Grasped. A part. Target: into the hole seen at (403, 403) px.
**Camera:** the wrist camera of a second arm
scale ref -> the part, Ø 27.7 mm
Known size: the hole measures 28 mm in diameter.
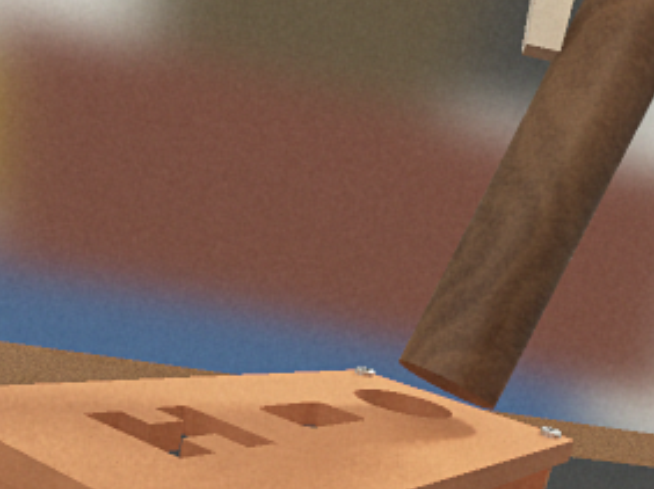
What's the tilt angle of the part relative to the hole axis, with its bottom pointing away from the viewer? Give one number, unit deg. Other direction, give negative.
-16
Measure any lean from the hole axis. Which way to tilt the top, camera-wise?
Toward the camera.
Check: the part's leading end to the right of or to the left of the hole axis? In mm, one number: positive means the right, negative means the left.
10.0
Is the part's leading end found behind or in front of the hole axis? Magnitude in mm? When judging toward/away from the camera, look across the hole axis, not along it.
Hard to tell from this view: somewhere between 15.0 mm in front and 0.0 mm. A closer look or another angle would help.
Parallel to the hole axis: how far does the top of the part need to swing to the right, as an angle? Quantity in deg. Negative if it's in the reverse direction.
-14
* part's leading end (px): [445, 385]
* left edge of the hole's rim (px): [354, 391]
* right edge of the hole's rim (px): [452, 414]
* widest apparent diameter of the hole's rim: 100 px
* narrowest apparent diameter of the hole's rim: 20 px
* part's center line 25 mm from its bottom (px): [489, 299]
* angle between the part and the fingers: 21°
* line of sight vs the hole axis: 79°
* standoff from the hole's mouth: 9.4 mm
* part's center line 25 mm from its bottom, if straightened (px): [469, 289]
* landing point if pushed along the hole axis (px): [437, 419]
